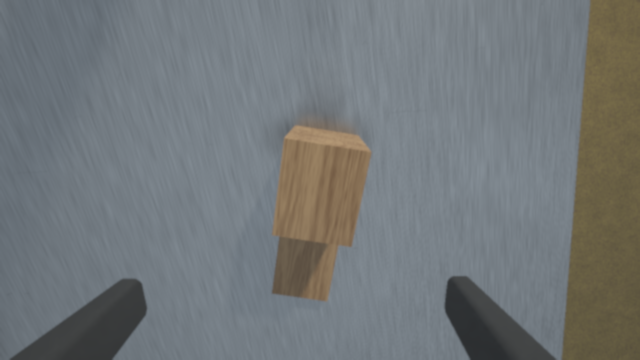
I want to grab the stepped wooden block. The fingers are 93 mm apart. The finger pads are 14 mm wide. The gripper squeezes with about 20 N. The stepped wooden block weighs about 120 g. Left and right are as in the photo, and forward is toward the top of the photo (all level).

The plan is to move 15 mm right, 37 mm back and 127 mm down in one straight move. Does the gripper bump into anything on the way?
No

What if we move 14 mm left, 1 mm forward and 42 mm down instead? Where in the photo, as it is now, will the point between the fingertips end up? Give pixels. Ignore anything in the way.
[271, 232]

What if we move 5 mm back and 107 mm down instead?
[309, 196]
